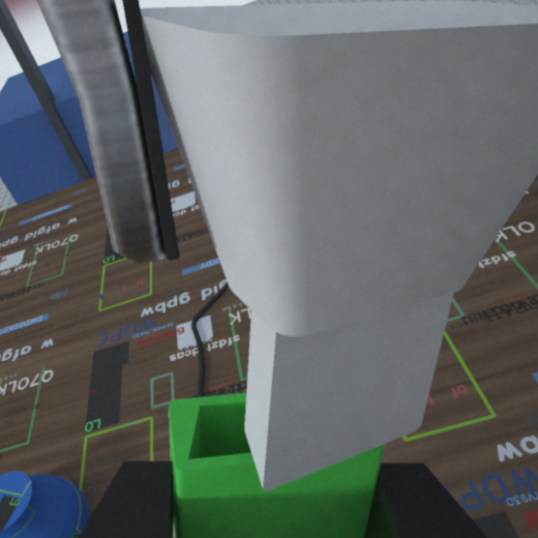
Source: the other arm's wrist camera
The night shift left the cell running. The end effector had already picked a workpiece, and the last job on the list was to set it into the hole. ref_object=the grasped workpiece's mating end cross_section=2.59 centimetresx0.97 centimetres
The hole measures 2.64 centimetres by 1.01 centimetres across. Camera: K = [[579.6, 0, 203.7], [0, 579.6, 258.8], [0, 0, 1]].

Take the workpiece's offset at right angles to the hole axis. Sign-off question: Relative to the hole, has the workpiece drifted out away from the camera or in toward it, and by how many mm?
In toward the camera, 3 mm
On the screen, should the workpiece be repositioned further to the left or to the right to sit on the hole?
It should be repositioned further to the left.
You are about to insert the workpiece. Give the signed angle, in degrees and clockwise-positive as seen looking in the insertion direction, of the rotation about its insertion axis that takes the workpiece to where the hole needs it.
+18°
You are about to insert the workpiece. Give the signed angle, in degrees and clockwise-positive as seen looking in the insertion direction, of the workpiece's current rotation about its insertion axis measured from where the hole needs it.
-18°
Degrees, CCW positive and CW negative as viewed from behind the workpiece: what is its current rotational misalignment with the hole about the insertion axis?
18°
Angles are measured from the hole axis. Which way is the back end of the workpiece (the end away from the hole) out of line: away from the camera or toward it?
Away from the camera
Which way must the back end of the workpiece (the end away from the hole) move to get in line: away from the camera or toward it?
Toward it
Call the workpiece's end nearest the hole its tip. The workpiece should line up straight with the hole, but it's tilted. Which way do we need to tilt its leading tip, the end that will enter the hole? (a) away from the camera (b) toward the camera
a
